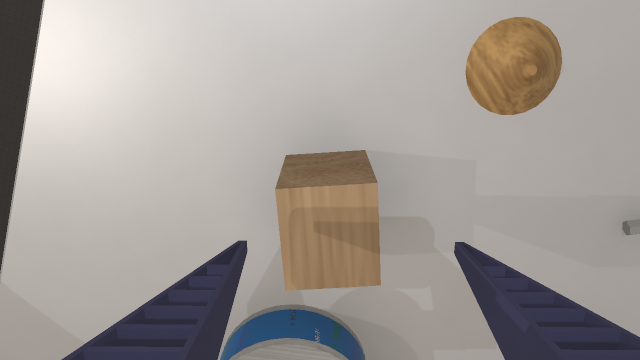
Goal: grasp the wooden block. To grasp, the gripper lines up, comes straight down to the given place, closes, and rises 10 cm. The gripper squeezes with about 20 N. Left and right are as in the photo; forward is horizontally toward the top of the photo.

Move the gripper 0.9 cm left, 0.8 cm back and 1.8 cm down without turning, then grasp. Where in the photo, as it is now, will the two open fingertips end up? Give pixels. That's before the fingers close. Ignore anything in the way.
[231, 245] and [415, 246]

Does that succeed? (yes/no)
no

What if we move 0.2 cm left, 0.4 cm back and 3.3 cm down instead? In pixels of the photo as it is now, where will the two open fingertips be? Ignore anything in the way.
[255, 219] and [426, 220]

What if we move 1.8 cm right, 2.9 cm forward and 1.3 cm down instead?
[300, 153] and [503, 154]

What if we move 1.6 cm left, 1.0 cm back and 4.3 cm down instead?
[226, 223] and [387, 224]

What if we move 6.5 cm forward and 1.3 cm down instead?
[244, 49] and [460, 49]

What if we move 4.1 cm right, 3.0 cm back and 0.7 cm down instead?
[361, 310] and [550, 311]

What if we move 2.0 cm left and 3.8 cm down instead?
[214, 207] and [382, 208]

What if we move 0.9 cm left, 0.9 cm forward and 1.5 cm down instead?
[227, 206] and [419, 207]
